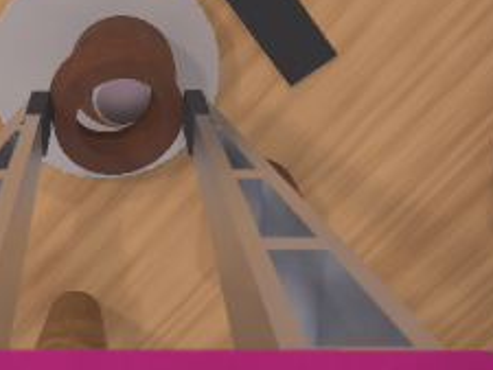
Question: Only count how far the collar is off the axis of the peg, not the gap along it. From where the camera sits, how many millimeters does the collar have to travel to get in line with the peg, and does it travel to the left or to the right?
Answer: 3.4 mm, to the right

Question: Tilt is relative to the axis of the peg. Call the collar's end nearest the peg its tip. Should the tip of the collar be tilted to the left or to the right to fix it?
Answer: The tip should be tilted to the right.

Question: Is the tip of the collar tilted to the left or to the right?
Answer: The tip is tilted to the left.

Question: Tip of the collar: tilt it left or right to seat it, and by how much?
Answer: Right by 12°

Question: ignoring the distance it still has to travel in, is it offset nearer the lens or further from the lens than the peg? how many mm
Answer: nearer the lens, 4.3 mm

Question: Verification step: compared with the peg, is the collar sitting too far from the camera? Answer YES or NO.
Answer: NO

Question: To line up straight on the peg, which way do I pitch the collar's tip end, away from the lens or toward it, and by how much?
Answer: Away from the lens, 7°

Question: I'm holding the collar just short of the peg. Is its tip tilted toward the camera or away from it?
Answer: Toward the camera.
